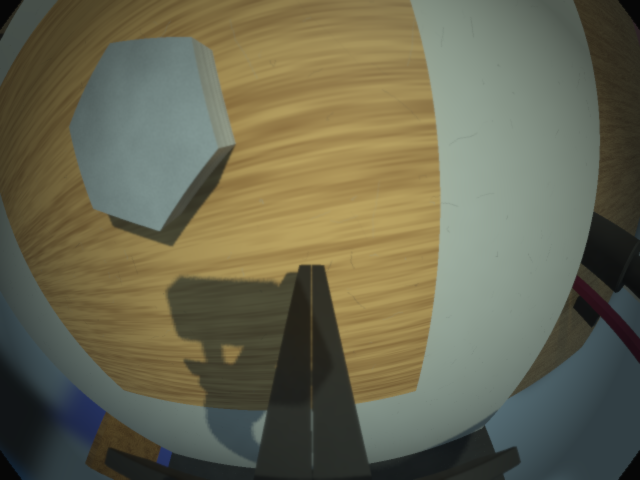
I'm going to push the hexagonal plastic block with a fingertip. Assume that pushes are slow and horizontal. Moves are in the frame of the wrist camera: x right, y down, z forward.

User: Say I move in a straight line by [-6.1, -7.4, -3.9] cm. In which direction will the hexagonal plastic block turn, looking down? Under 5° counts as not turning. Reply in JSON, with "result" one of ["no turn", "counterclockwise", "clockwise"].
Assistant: {"result": "counterclockwise"}

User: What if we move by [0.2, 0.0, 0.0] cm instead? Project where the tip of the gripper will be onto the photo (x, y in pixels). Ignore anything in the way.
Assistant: [316, 270]
